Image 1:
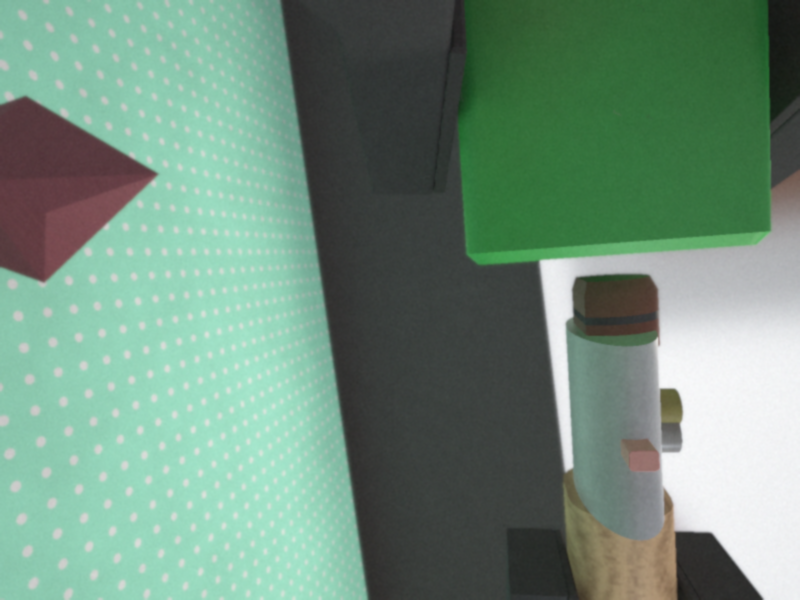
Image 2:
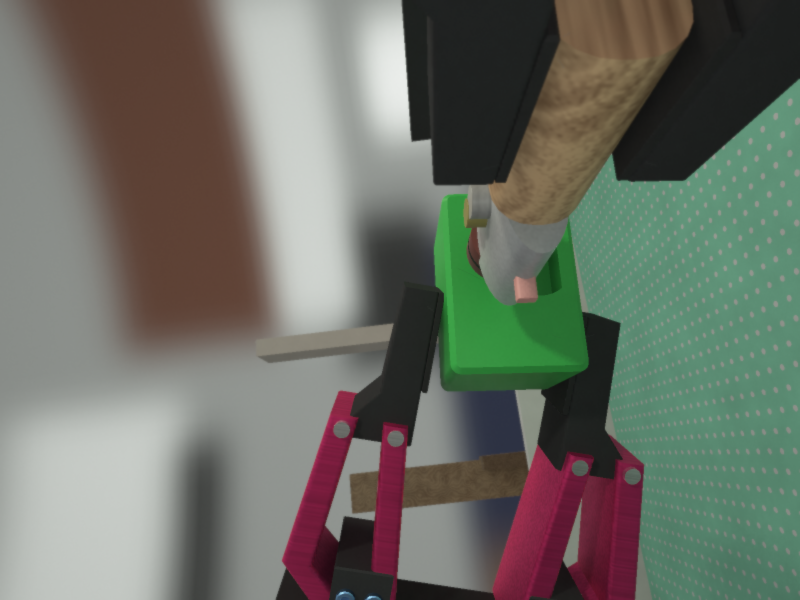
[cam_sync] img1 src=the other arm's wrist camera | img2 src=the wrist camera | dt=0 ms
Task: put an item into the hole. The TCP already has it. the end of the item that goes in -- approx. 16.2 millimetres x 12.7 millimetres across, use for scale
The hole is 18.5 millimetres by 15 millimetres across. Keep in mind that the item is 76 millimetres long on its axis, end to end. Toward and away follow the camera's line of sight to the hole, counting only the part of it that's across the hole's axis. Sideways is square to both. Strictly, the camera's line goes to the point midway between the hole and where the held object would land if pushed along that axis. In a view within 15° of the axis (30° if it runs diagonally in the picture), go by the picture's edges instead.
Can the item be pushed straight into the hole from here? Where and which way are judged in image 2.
No. Shift the item 9.5 mm to the right and 5.9 mm further from the camera. Then push it straight in.
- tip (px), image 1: (605, 277)
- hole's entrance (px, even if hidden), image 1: (536, 256)
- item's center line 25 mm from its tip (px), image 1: (611, 419)
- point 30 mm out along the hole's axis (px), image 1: (545, 425)
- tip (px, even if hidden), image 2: (497, 255)
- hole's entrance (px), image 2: (536, 262)
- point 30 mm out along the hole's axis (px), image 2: (574, 208)
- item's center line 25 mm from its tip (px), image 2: (518, 207)
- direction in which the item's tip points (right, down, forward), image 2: [0.00, 0.32, 0.95]
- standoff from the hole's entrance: 4.4 mm
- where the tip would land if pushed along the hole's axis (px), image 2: (494, 262)
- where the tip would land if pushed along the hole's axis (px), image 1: (603, 251)
